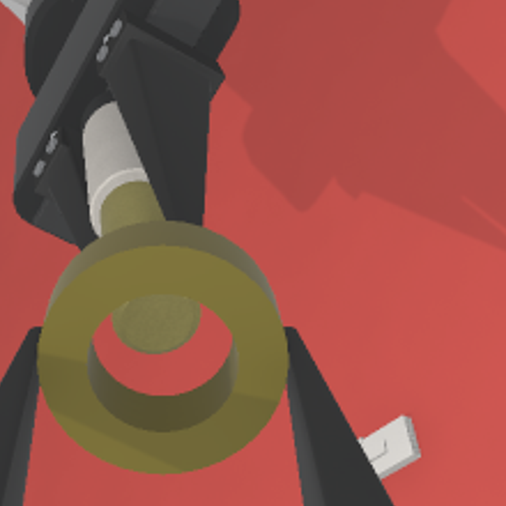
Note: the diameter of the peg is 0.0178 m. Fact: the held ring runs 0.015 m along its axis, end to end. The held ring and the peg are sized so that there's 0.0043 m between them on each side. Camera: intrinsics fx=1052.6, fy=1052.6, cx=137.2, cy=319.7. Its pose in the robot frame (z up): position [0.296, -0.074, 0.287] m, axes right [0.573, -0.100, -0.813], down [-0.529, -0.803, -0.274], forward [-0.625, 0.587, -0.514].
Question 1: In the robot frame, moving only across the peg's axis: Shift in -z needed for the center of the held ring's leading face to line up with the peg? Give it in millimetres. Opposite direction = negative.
+1.5

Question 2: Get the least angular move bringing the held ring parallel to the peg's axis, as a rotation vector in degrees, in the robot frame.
[8, 2, -3]

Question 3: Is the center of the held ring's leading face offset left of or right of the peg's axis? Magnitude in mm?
0.5 mm right

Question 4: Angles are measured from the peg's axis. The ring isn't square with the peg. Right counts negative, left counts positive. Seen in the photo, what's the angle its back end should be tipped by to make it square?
-4°

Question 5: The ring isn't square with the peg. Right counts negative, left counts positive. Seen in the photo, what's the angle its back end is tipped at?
4°

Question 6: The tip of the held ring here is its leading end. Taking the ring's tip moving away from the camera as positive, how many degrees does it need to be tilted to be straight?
-8°

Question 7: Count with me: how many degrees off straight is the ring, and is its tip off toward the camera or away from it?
8 degrees, away from the camera.

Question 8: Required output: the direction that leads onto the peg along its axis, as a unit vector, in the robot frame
[-0.33, 0.91, -0.25]

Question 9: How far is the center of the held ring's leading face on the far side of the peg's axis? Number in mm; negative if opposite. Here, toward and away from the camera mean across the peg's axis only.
-3.0

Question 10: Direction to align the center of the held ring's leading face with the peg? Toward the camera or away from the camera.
away
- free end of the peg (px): [157, 320]
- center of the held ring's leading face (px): [162, 332]
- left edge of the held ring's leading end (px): [48, 351]
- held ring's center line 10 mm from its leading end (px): [162, 354]
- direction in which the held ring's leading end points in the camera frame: [0.02, -0.38, 0.93]
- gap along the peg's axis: 9.9 mm
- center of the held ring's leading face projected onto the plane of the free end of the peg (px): [157, 306]
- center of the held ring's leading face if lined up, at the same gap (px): [162, 346]
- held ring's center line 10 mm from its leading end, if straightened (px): [168, 360]
